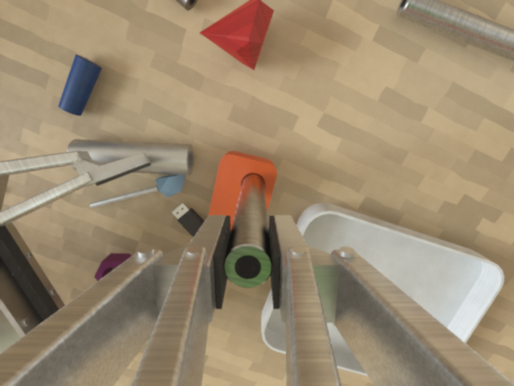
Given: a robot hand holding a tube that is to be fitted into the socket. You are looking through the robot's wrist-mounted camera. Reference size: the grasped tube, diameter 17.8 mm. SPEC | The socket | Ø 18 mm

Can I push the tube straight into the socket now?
Yes. It's lined up and straight, so push it straight in.
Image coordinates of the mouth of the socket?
(253, 184)
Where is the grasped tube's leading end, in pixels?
(253, 185)
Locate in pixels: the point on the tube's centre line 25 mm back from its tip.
(252, 193)
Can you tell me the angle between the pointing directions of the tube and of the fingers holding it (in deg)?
0.5
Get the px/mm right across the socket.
1.2
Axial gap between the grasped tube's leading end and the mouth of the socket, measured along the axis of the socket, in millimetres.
Can't tell exactly when looking along the axis: probably 0 to 13 mm. A look from the side would help.
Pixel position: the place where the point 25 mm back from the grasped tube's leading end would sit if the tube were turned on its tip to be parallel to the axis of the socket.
(252, 193)
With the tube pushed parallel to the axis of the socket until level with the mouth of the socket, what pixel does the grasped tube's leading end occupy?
(253, 184)
